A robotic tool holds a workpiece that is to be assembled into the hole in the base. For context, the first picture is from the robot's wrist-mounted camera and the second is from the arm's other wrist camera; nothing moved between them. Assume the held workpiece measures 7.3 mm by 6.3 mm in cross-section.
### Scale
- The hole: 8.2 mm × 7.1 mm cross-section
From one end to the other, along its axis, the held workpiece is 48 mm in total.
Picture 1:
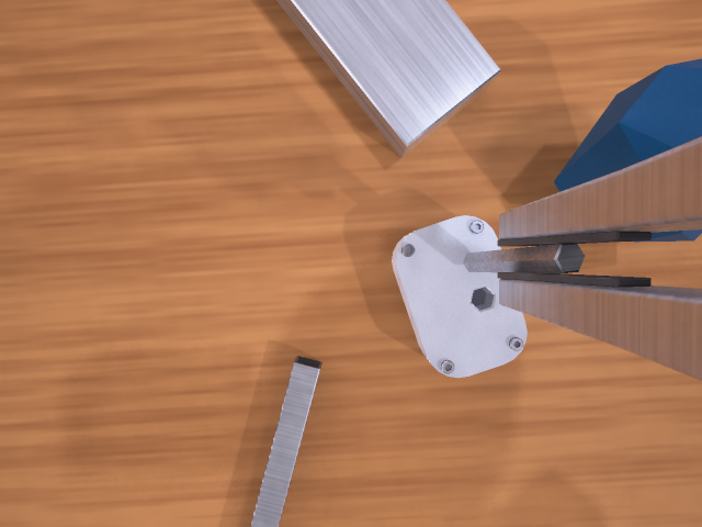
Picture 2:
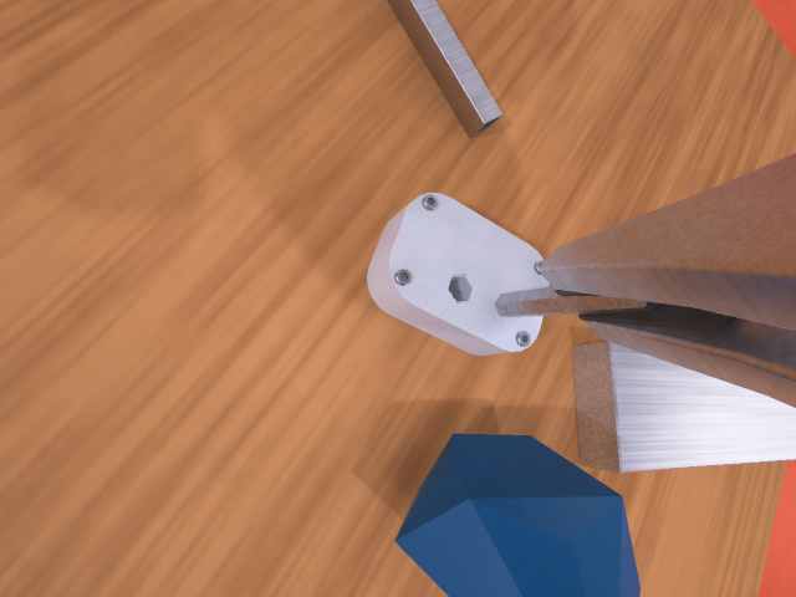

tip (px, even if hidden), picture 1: [472, 262]
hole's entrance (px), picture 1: [483, 298]
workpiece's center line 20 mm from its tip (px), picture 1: [503, 260]
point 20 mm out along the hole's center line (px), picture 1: [505, 306]
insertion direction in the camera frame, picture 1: [0.02, -0.02, 1.00]
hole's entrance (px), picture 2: [461, 288]
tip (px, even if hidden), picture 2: [504, 305]
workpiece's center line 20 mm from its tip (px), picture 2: [551, 301]
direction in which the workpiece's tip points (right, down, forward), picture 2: [-0.35, 0.07, 0.94]
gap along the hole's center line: 3 mm
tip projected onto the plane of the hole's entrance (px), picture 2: [498, 307]
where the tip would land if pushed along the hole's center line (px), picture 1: [470, 262]
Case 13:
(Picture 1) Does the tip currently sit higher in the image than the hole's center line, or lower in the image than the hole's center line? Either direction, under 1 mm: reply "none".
higher
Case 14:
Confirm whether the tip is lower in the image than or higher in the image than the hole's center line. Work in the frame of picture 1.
higher
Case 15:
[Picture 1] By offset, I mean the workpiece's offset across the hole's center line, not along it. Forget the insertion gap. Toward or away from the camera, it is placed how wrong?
Too much toward the camera
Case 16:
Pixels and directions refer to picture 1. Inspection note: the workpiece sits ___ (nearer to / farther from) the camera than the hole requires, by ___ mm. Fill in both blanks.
Nearer to, 7 mm
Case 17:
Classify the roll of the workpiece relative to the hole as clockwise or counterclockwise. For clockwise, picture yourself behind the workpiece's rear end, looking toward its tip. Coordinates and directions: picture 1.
clockwise
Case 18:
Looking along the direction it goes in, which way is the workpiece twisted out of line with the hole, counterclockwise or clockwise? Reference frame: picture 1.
It's twisted 13° clockwise out of line.
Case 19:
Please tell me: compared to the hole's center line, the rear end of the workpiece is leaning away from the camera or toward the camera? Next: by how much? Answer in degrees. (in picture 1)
away, 7°
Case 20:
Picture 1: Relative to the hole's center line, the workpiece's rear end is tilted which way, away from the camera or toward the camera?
away
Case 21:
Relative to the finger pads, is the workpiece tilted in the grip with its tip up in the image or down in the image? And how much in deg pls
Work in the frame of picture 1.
down, 1°
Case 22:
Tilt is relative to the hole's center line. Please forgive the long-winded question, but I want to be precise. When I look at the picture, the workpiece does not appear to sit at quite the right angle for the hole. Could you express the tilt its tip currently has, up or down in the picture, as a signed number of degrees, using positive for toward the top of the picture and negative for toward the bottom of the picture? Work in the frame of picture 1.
-3°
